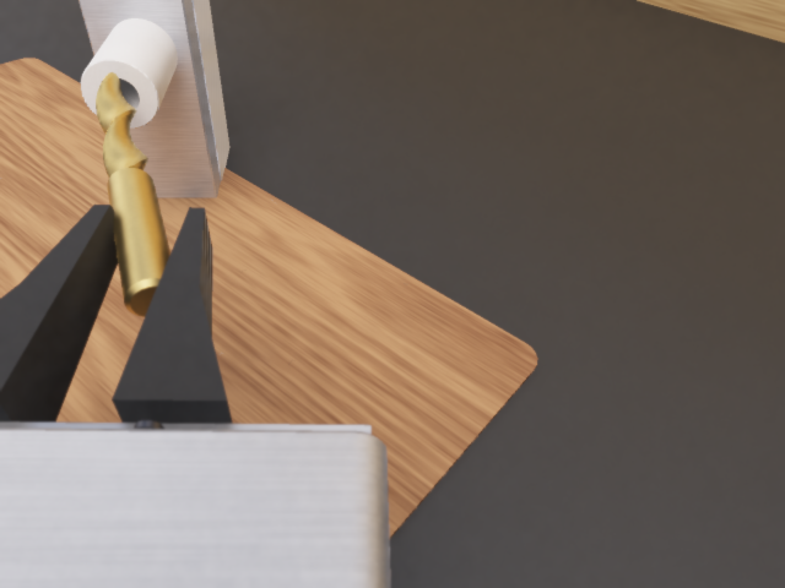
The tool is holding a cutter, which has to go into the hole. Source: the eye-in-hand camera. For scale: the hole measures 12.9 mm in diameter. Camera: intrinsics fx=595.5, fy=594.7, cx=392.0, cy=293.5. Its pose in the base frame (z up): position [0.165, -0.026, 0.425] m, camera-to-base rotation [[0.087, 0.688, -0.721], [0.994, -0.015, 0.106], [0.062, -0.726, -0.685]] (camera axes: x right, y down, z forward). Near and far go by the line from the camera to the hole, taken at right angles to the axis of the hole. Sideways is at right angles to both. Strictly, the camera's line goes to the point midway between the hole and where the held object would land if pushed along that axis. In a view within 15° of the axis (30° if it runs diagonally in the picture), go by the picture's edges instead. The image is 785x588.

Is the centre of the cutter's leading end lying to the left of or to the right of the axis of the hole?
left
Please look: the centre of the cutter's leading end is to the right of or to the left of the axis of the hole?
left
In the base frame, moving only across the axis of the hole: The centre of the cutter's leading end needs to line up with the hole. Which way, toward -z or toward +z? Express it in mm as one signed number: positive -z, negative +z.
+3.8
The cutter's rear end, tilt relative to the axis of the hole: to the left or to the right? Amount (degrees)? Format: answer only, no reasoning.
15° right
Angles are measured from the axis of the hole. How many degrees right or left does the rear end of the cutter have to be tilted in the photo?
15° left.
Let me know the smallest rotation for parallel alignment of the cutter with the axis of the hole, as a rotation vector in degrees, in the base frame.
[0, -1, -18]
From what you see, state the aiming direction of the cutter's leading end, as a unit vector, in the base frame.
[-0.95, -0.31, 0.02]
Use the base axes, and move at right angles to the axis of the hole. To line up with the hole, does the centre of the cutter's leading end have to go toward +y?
yes
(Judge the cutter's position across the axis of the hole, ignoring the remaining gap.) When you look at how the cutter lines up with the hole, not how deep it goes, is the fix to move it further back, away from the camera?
Yes
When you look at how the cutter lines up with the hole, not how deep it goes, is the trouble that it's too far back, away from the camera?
No
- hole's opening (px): (120, 95)
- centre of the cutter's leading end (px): (112, 88)
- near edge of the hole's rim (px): (128, 81)
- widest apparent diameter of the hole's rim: 42 px
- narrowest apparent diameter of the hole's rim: 32 px
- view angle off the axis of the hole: 31°
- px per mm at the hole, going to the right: 3.3
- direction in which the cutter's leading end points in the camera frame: [-0.39, -0.67, 0.64]
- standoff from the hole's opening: 3.0 mm
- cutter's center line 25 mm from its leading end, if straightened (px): (92, 124)
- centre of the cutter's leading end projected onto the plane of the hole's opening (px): (114, 85)
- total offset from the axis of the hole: 3.9 mm
